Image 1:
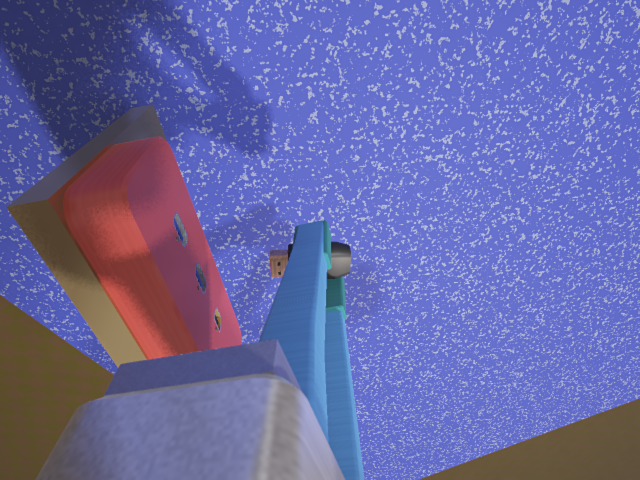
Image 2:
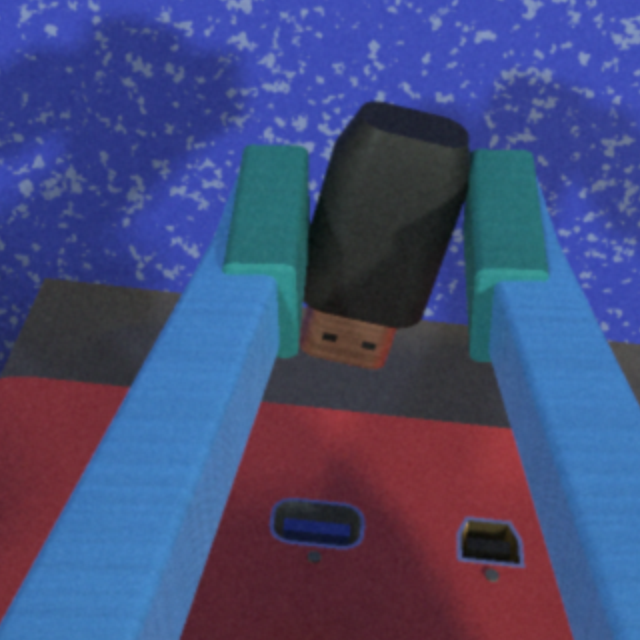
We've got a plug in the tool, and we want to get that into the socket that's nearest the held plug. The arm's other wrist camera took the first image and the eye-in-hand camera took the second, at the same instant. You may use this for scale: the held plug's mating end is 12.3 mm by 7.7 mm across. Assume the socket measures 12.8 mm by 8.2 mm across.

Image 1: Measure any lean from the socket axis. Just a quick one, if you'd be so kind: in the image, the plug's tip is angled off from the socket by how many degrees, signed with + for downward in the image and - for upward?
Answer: -8°

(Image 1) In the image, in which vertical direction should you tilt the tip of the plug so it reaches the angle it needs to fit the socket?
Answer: Down

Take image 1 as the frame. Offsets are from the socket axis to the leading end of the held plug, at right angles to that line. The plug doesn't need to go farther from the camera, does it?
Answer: No, it doesn't.

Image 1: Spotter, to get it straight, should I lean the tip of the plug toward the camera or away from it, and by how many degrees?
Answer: Away from the camera, 5°

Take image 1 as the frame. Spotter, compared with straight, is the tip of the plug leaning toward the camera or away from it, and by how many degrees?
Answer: Toward the camera, 5°
